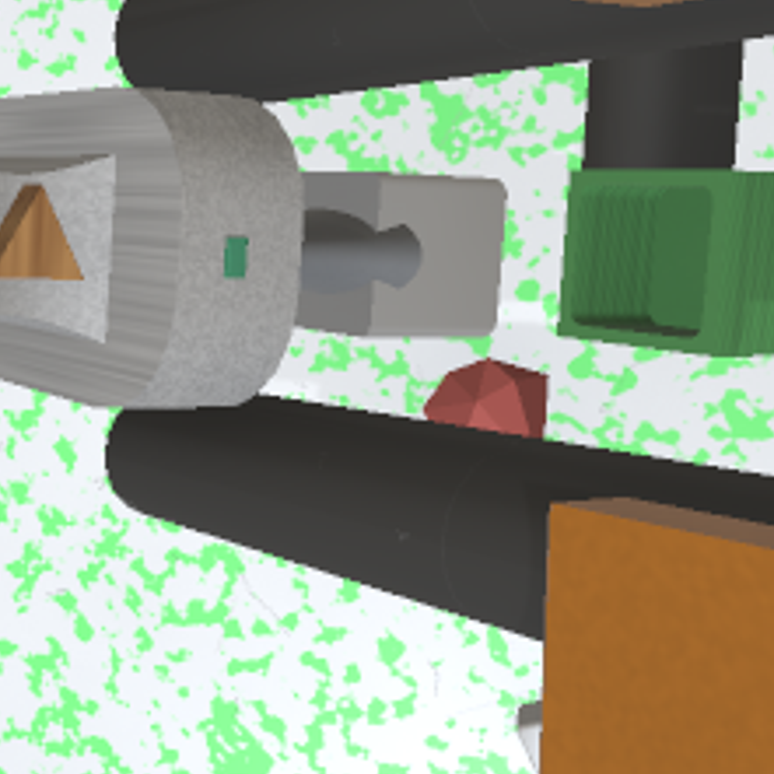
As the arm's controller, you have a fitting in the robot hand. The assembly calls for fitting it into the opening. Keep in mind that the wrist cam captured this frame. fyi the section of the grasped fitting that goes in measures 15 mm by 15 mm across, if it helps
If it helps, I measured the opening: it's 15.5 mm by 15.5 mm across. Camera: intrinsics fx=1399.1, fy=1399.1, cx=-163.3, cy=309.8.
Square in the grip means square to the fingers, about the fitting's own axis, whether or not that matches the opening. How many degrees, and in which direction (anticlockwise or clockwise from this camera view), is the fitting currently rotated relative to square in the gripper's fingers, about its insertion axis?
3°, clockwise
